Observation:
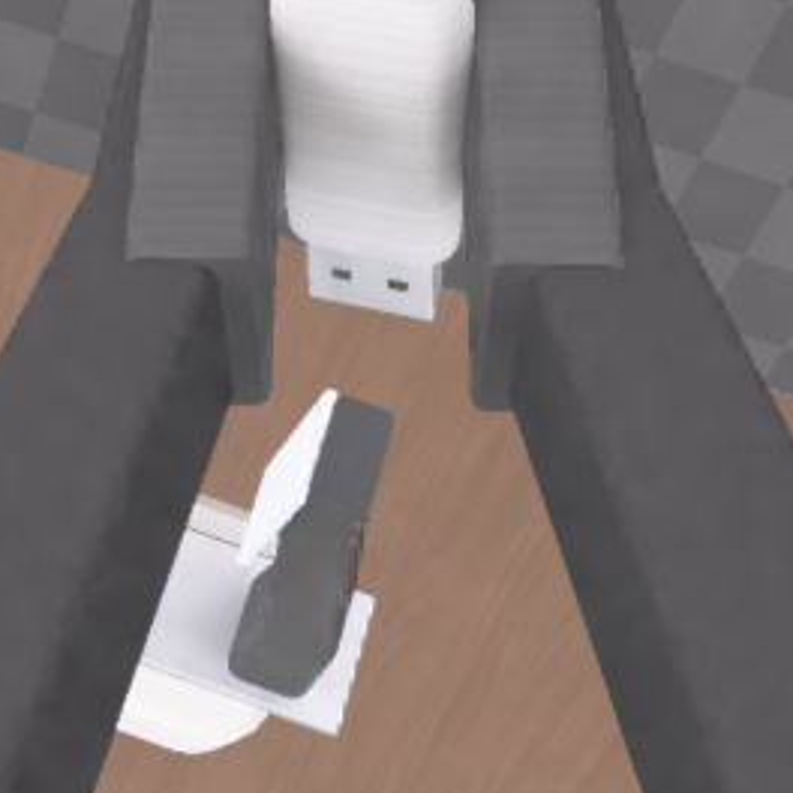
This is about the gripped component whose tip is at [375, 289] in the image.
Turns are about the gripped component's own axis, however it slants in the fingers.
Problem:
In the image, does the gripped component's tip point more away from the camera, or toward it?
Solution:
Away

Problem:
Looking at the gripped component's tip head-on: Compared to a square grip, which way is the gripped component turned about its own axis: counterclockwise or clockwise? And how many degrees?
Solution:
Counterclockwise, 12°

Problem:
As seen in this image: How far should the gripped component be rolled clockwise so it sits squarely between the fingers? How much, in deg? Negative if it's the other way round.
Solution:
-12

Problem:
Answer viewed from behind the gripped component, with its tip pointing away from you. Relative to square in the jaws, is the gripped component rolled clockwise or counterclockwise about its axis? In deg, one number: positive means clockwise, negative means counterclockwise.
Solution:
12
